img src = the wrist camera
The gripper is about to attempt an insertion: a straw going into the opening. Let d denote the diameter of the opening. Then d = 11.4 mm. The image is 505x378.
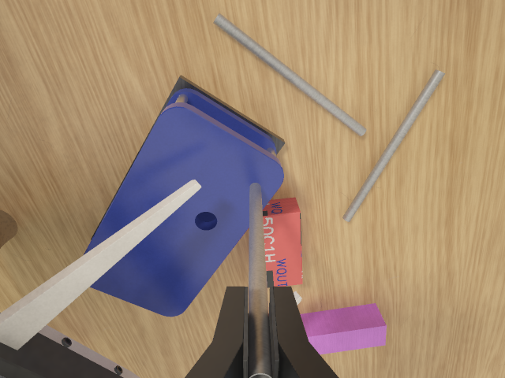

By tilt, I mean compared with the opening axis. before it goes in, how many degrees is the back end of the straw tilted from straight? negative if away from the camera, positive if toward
+3°
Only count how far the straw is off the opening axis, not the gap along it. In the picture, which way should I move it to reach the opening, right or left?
left
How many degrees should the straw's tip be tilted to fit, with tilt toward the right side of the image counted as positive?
-3°
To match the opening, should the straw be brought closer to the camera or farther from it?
Farther
